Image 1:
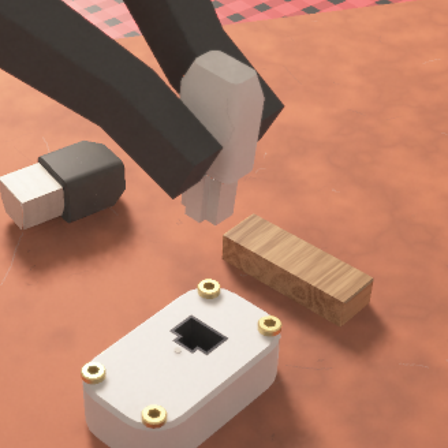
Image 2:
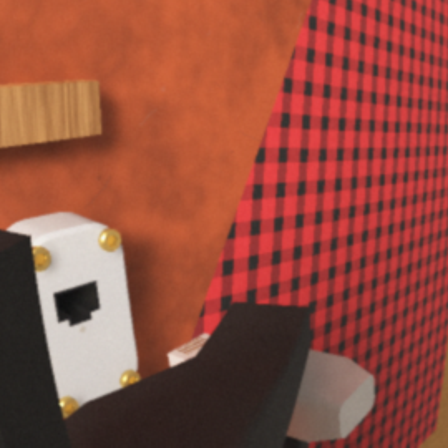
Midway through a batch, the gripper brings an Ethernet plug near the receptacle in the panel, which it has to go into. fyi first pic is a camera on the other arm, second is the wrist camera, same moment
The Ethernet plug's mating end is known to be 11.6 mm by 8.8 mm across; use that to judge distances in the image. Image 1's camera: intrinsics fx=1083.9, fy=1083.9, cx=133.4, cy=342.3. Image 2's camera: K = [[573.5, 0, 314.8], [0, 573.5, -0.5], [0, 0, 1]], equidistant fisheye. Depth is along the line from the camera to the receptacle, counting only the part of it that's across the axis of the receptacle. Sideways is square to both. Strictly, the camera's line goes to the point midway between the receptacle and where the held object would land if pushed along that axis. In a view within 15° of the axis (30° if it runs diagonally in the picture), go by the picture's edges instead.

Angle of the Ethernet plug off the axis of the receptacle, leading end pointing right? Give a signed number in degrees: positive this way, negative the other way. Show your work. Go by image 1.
Leading end at (206, 209)
30 mm back along its center line: (220, 108)
If it were straight, that would be at (209, 106)
The difference has a component of 10.2 px right
At about 4.35 px/mm, that's 10.2 / 4.35 = 2.3 mm
Its back end leans asin(2.3 / 30) = 4° that way, so its leading end points left
=> -4
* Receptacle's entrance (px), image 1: (198, 334)
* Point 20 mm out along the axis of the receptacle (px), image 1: (200, 280)
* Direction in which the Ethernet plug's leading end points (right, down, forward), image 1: [-0.05, 0.69, 0.72]
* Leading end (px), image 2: (188, 355)
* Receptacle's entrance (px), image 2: (77, 301)
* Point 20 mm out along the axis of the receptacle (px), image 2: (120, 326)
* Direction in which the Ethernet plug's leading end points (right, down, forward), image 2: [-0.86, 0.10, 0.51]
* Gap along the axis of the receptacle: 43.5 mm
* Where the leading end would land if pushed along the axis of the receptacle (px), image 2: (79, 298)
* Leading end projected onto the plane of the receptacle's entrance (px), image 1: (203, 334)
